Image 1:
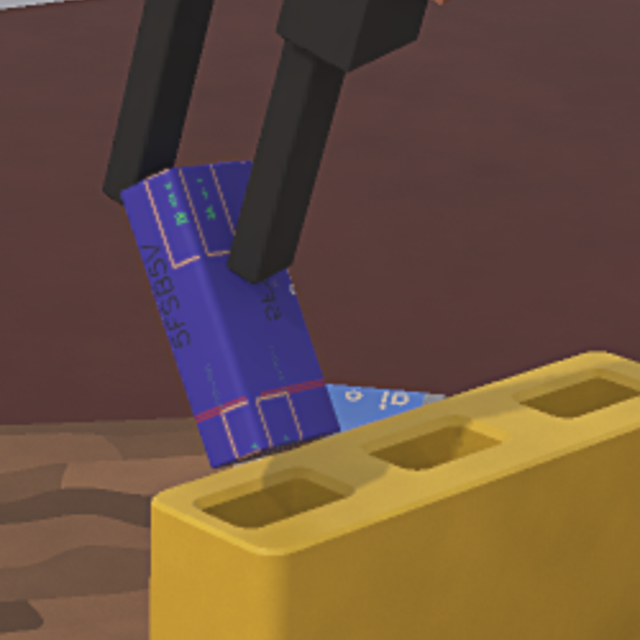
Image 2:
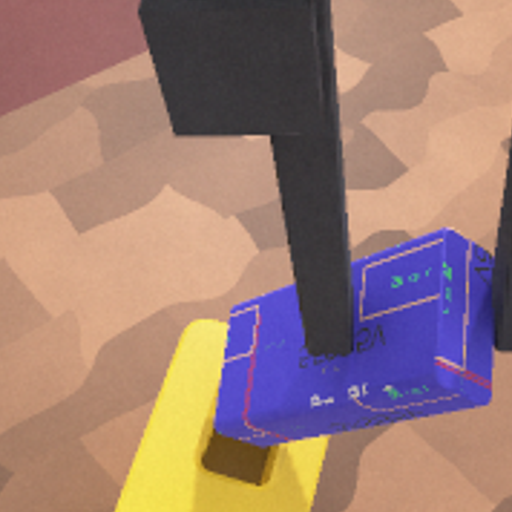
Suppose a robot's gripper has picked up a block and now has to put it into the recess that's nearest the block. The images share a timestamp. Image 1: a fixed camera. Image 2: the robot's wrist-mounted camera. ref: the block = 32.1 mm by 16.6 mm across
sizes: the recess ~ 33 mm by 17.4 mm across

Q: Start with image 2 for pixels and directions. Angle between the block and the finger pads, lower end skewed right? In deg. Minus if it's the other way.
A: -48
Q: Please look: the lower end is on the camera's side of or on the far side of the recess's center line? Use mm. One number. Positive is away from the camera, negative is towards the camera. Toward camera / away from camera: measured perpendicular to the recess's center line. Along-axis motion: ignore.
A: +3
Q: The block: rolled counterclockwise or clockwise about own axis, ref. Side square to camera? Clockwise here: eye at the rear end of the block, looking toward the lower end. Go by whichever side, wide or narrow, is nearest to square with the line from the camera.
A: clockwise
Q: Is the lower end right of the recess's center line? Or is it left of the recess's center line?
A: left
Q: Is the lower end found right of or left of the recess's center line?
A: left
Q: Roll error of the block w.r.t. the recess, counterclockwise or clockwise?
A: counterclockwise
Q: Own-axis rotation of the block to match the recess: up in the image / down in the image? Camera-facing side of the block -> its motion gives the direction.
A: up
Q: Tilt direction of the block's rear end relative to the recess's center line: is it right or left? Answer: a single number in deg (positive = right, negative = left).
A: +32
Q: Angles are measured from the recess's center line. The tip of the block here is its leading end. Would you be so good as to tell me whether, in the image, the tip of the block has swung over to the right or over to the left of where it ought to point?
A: It has swung 32° over to the left.
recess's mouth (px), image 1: [274, 497]
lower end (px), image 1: [277, 450]
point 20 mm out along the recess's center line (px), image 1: [277, 415]
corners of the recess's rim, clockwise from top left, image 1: [195, 503], [300, 468], [352, 490], [248, 527]
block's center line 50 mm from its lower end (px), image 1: [208, 241]
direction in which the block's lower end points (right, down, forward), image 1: [0.32, 0.95, -0.06]
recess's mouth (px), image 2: [252, 415]
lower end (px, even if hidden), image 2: [249, 375]
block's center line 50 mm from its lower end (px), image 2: [405, 332]
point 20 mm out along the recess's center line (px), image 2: [265, 382]
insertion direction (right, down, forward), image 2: [-0.28, 0.45, 0.85]
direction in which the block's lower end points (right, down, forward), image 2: [-0.73, 0.19, 0.66]
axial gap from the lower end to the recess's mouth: 14 mm
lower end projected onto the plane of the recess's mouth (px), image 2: [241, 399]
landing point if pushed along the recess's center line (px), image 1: [275, 506]
